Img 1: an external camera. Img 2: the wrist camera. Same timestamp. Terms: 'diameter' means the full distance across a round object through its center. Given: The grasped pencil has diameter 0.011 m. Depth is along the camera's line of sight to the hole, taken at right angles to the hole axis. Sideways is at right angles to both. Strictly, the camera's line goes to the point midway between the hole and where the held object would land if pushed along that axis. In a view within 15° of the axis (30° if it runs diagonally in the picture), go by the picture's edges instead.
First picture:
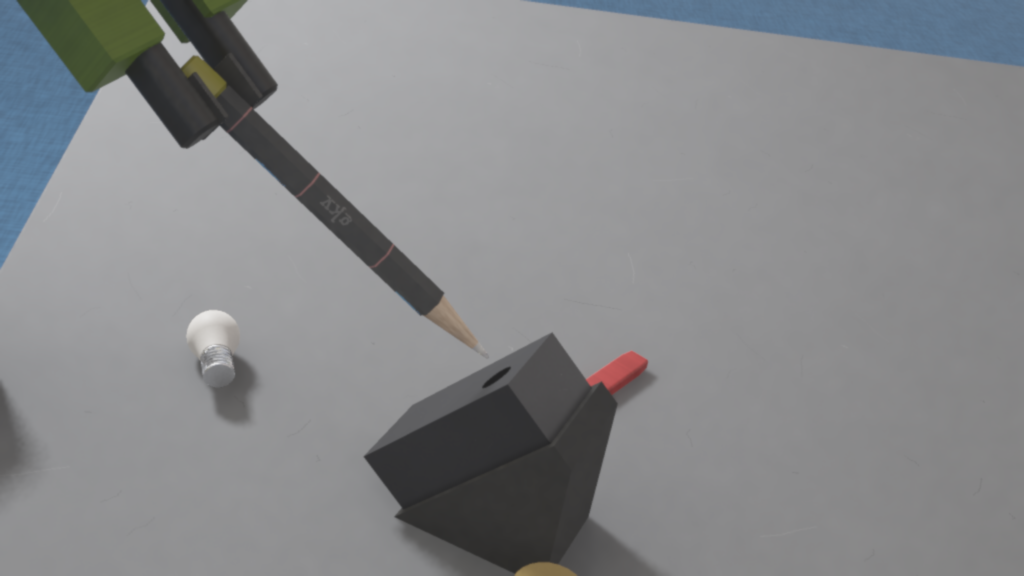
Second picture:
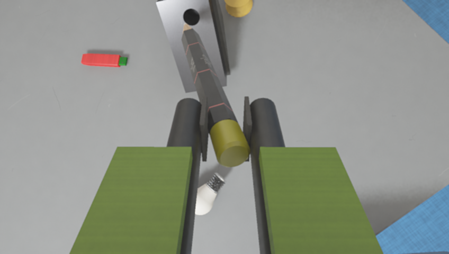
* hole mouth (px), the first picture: (496, 377)
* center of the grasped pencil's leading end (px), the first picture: (488, 357)
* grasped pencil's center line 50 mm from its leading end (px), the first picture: (379, 254)
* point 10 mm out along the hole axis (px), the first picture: (478, 352)
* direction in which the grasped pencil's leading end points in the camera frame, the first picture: [0.68, 0.67, 0.29]
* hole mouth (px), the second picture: (191, 17)
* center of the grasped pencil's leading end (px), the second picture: (185, 23)
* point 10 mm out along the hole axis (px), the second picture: (189, 22)
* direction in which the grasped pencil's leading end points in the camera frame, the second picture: [-0.21, -0.60, 0.77]
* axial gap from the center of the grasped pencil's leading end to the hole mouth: 6 mm
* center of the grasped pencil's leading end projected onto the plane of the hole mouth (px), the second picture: (186, 20)
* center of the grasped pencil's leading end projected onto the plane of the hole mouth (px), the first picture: (499, 372)

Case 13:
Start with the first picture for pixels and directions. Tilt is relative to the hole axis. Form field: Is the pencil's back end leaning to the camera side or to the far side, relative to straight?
The back end leans 9° to the camera side.

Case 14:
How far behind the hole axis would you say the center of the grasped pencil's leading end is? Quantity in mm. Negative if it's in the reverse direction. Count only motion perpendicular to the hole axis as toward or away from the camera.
4

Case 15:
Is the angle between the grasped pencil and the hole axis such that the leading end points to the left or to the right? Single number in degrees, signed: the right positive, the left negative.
10

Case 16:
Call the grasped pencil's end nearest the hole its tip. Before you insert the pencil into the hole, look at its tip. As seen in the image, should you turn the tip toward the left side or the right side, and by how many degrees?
The left side, 10 degrees
